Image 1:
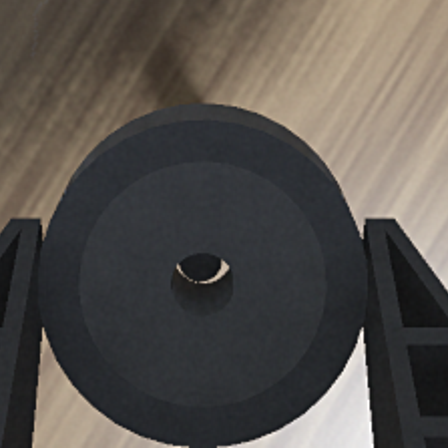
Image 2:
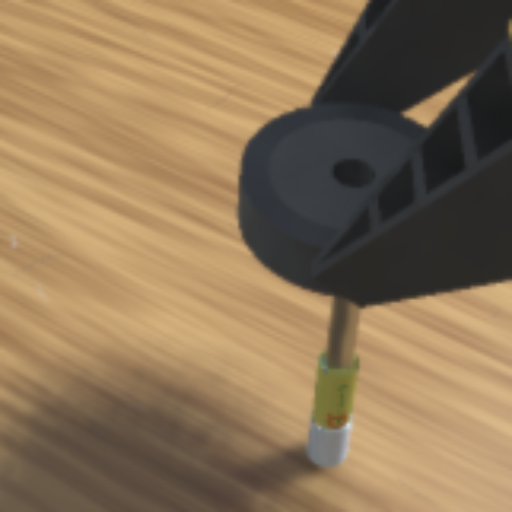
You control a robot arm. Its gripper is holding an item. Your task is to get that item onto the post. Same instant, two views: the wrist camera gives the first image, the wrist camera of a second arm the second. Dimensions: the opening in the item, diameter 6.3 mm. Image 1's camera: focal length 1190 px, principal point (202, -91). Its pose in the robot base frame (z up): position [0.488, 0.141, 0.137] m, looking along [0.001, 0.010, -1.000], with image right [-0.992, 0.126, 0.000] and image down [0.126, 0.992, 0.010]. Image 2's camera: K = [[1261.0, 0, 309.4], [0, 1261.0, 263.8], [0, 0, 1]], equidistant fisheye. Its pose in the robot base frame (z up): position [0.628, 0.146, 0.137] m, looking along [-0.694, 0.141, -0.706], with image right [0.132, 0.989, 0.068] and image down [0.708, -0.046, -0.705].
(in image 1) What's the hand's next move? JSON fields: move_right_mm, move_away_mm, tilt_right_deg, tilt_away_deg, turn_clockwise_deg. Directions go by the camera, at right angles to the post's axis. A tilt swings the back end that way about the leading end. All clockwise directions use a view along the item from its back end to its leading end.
{"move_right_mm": -0.3, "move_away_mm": 1.5, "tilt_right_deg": 0, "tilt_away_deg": -1, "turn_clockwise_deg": 0}
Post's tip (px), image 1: (200, 260)
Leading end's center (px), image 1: (203, 253)
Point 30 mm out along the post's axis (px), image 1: (199, 368)
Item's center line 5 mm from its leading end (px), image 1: (202, 268)
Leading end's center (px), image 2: (346, 222)
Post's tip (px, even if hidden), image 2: (355, 236)
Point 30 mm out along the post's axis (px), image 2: (375, 77)
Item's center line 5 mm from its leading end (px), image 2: (350, 197)
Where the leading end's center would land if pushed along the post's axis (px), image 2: (345, 234)
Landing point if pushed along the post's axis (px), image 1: (203, 246)
